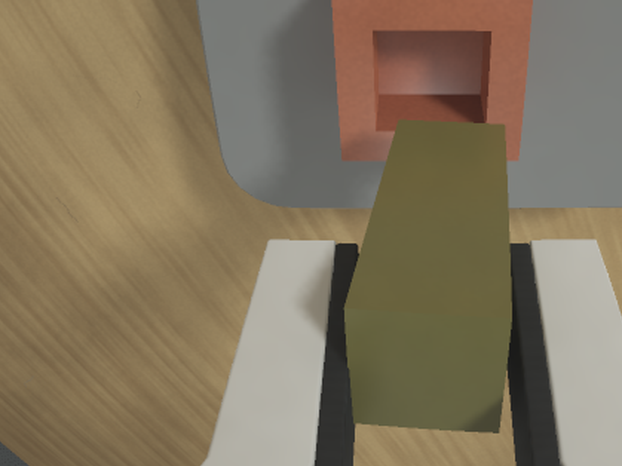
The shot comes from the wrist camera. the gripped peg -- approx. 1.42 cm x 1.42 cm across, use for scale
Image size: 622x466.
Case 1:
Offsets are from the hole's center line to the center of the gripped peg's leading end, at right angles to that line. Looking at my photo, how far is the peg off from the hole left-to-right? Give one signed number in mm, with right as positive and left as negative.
+2 mm
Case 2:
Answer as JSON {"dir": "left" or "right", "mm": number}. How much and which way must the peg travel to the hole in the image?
{"dir": "left", "mm": 2}
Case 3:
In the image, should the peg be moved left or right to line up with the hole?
Left
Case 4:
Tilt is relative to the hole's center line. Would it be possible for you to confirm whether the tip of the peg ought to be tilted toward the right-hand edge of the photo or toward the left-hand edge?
It ought to be tilted toward the left-hand edge.
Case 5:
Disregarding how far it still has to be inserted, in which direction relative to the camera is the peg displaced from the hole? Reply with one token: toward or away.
away
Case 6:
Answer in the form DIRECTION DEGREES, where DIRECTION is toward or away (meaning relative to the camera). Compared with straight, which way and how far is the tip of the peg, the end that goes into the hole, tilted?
away 9
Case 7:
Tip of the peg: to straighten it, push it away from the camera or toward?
Toward
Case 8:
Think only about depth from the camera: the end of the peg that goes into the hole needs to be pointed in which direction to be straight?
Toward the camera
